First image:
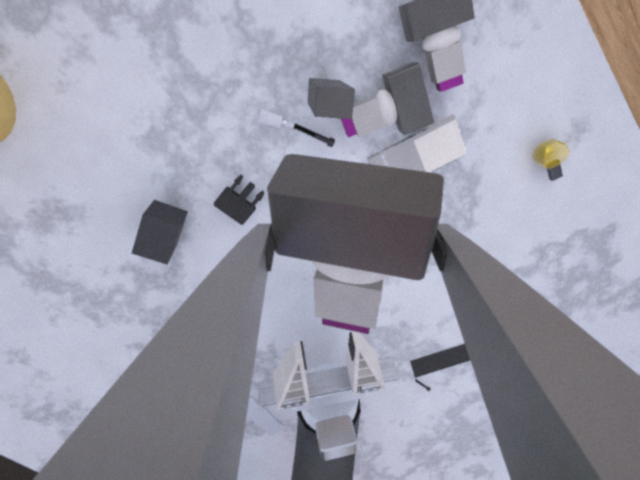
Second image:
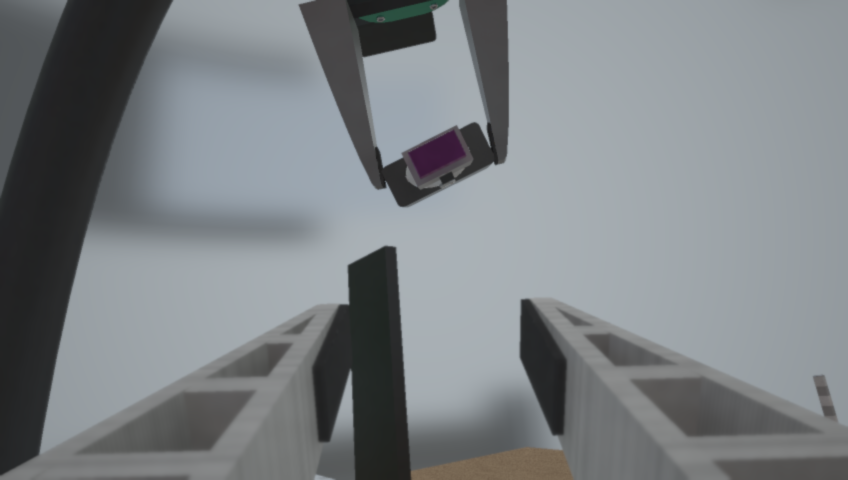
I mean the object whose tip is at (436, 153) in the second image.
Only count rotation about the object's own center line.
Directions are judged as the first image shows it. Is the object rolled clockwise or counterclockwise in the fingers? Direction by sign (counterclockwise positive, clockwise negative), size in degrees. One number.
-15

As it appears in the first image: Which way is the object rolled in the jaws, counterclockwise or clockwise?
clockwise

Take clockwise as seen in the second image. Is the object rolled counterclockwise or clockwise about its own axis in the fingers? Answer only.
counterclockwise

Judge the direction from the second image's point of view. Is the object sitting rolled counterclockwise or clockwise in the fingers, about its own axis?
counterclockwise
